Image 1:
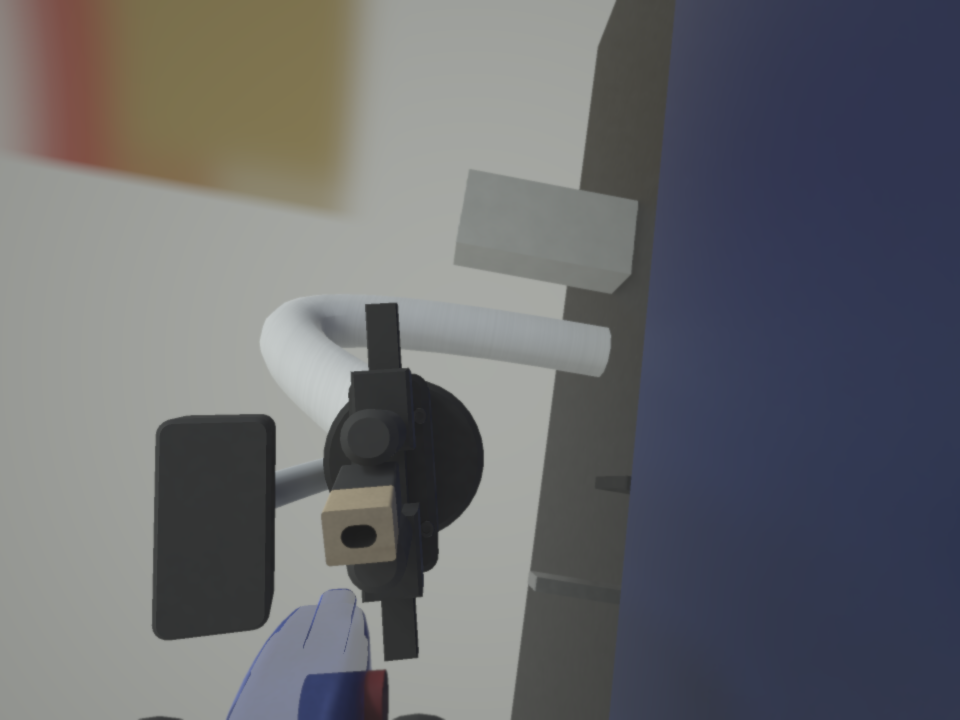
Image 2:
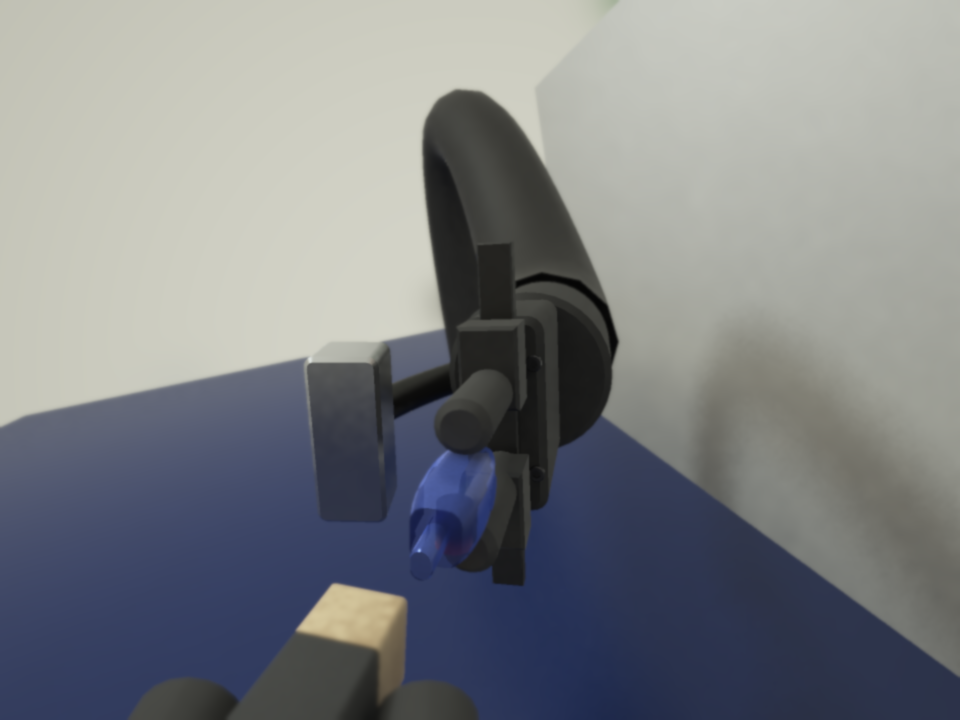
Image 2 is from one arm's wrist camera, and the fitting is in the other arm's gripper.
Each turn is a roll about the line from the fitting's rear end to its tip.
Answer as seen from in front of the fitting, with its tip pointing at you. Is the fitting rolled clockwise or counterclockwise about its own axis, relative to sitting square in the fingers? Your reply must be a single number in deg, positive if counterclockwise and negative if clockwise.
-5
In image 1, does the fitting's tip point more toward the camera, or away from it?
away
